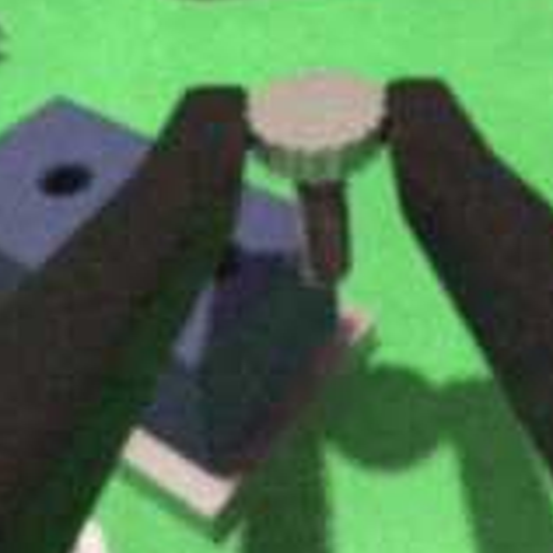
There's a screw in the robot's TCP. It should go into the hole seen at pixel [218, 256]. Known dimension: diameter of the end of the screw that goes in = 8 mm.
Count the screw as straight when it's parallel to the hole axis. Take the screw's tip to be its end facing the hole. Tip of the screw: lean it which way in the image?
Left
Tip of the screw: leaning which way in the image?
Right
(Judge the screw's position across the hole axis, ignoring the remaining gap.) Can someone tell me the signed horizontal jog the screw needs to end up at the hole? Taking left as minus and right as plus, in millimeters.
-16.1 mm
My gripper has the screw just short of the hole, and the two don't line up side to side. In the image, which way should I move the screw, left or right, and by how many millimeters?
Left, 16.1 mm
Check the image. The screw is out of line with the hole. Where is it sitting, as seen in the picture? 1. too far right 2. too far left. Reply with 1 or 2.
1
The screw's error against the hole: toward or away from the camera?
Toward
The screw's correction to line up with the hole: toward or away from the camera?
Away
